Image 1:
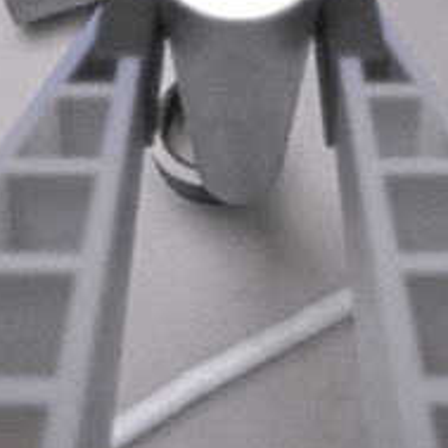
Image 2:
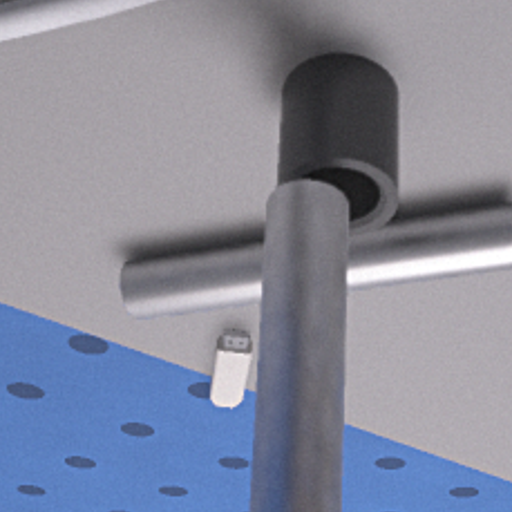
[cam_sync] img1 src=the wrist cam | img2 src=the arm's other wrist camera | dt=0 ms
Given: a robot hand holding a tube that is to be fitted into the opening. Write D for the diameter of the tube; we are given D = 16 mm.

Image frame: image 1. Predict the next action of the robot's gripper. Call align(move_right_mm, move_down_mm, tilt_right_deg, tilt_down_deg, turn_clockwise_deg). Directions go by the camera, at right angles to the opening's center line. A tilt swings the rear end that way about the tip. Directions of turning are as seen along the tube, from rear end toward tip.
align(-6.0, -9.6, 0, 0, 0)

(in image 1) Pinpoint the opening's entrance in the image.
[208, 119]

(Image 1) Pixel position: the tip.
[239, 159]

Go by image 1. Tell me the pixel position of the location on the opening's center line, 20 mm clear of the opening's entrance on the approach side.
[205, 93]

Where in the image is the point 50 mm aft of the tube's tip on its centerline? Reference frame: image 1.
[239, 90]

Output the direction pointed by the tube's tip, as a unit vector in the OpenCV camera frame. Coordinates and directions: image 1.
[0.00, 0.33, 0.95]

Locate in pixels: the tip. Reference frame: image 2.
[307, 207]

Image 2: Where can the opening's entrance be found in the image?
[337, 200]

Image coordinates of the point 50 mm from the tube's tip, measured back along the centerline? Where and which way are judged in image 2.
[298, 444]

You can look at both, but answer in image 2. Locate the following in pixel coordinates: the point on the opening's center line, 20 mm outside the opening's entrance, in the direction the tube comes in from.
[334, 284]

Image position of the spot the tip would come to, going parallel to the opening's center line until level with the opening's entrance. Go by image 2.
[309, 166]

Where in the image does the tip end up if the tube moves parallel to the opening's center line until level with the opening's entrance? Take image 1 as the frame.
[239, 169]
